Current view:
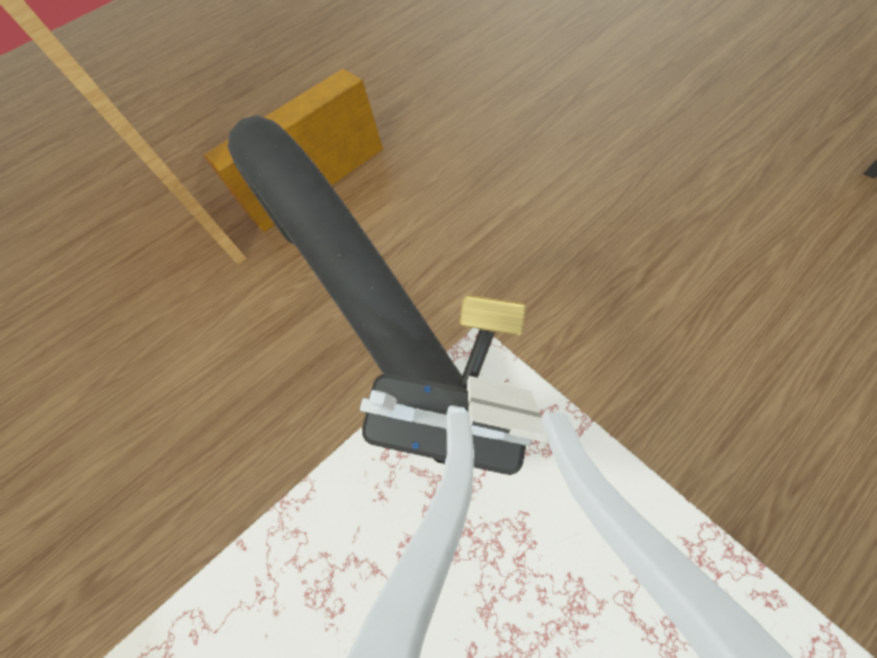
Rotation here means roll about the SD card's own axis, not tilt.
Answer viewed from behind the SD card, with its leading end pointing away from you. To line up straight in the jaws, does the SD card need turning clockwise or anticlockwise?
anticlockwise

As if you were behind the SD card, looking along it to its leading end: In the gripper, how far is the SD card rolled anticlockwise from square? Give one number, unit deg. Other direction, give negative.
-13

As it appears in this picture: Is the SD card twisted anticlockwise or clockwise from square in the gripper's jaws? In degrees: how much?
clockwise, 13°

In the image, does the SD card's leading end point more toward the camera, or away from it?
away

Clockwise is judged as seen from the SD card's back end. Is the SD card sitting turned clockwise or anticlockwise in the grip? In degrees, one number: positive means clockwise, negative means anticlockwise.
+13
